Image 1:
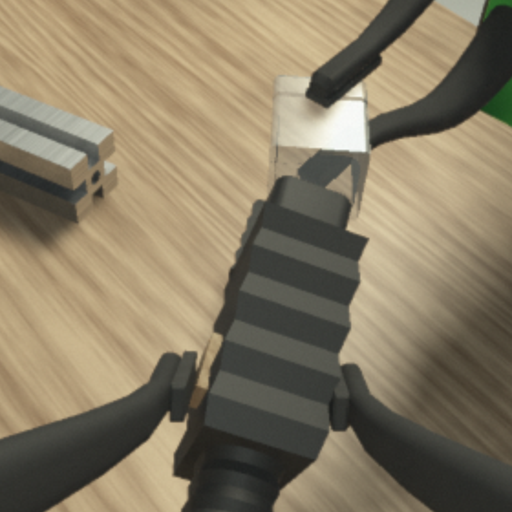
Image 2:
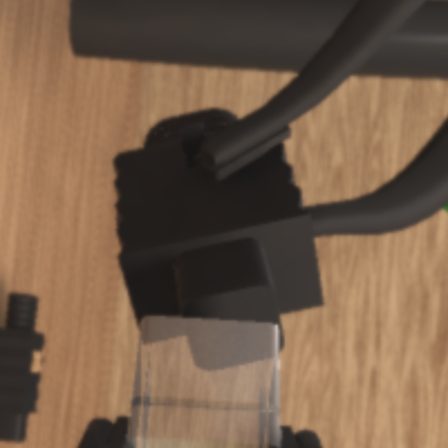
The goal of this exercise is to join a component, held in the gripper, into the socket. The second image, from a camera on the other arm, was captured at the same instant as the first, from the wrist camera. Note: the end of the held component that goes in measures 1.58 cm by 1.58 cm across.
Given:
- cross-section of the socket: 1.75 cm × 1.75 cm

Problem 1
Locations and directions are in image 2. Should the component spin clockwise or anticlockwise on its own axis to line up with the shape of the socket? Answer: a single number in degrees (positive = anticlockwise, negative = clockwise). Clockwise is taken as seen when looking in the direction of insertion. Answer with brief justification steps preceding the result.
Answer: Across its leading end, its midline runs from (189, 339) to (278, 320)
Matched to the socket, that would run from (188, 330) to (279, 328)
So it's rolled about 13° clockwise
Final answer: 13
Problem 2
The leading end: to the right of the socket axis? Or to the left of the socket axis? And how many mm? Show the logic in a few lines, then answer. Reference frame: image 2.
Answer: Leading end at (234, 329), socket at (207, 365)
Gap along the axis ≈ 10.3 mm
Pushed straight in, it lands at (232, 376)
Its miss has a component of 26.0 px to the right
Scale that way ≈ 6.42 px/mm
Offset = 26.0 / 6.42 = 4.0 mm
Final answer: 4.0 mm right
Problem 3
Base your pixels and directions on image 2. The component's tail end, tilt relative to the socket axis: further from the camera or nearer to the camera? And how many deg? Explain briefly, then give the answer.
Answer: Leading end at (234, 329)
50 mm back along its center line: (204, 187)
If it were straight, that would be at (239, 149)
The difference has a component of 36.0 px further from the camera
At about 4.03 px/mm, that's 36.0 / 4.03 = 8.9 mm
Its tail end leans asin(8.9 / 50) = 10° that way, so its leading end points nearer to the camera
Final answer: 10° further
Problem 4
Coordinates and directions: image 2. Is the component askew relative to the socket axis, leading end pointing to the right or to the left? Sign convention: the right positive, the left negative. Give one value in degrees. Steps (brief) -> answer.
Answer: Leading end at (234, 329)
50 mm back along its center line: (204, 187)
If it were straight, that would be at (239, 149)
The difference has a component of 33.3 px to the left
At about 4.96 px/mm, that's 33.3 / 4.96 = 6.7 mm
Its tail end leans asin(6.7 / 50) = 8° that way, so its leading end points to the right
Final answer: 8
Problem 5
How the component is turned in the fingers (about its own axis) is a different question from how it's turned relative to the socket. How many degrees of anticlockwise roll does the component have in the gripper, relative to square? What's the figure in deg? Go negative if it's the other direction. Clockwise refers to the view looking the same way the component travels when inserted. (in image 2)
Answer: -13
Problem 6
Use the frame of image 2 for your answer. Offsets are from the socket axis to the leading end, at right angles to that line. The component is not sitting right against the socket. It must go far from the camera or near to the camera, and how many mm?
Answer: Near to the camera, by 2.4 mm.
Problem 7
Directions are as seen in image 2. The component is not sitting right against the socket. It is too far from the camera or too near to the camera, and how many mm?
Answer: Too far from the camera, by 2.4 mm.
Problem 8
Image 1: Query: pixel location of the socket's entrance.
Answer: (316, 185)
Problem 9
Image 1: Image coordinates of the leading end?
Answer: (306, 205)
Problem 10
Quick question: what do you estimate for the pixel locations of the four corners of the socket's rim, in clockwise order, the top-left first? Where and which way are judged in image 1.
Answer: (277, 151), (363, 157), (351, 216), (272, 210)
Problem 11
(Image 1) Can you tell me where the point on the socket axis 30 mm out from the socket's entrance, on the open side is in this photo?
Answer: (315, 297)
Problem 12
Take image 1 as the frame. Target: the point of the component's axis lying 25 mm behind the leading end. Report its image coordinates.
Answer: (278, 311)
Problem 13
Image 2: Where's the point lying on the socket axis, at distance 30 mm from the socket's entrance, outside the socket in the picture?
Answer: (213, 238)
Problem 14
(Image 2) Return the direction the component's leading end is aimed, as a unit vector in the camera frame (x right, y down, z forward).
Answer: [0.11, 0.59, -0.80]
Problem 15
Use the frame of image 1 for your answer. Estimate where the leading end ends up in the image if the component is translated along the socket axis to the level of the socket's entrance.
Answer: (307, 170)
